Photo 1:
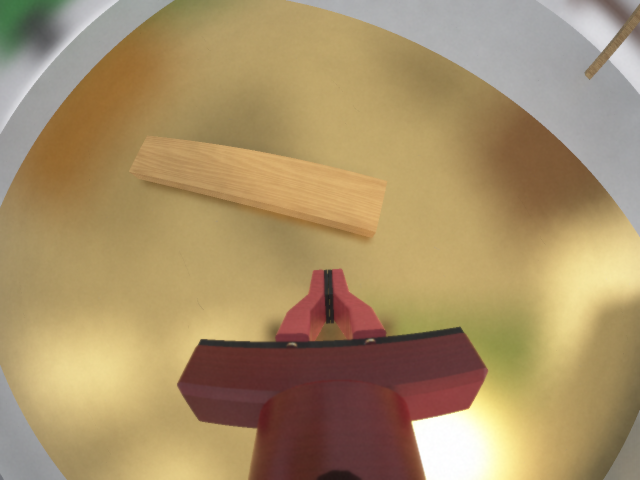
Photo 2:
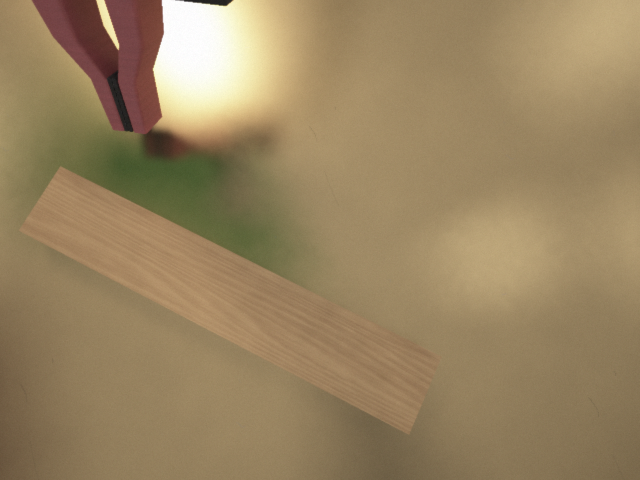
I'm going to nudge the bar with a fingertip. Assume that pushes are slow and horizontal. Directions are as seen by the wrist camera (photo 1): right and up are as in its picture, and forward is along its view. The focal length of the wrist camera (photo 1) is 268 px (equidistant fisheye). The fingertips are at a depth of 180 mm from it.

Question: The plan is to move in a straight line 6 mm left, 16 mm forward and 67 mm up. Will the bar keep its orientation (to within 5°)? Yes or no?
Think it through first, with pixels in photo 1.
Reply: The push goes from (328, 283) to (319, 189).
In photo 1, it goes mostly up.
The center of mass is at (238, 175).
The push's line passes right of the center of mass.
Pushing up, right of the center of mass, turns it counterclockwise.
Answer: No
